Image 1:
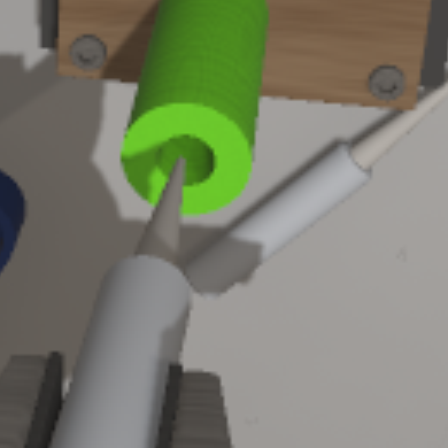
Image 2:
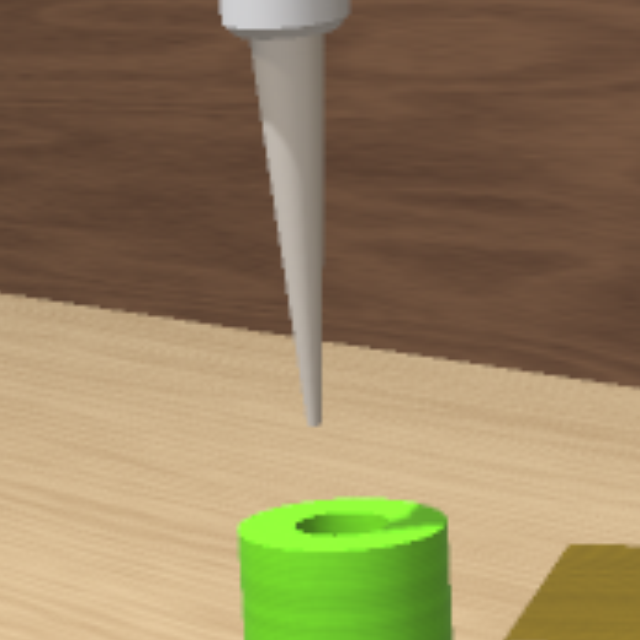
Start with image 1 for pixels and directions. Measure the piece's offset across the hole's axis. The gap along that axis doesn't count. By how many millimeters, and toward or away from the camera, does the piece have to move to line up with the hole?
6.2 mm away from the camera.

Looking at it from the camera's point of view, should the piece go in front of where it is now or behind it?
behind

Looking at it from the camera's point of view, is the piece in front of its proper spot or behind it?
front

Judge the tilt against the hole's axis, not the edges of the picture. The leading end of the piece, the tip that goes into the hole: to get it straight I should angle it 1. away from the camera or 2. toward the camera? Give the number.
2

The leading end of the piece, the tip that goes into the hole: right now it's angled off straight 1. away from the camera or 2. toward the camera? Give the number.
1

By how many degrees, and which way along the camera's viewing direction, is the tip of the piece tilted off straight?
5.5° away from the camera

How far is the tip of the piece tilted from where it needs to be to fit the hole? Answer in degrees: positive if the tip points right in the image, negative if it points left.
+1.5°
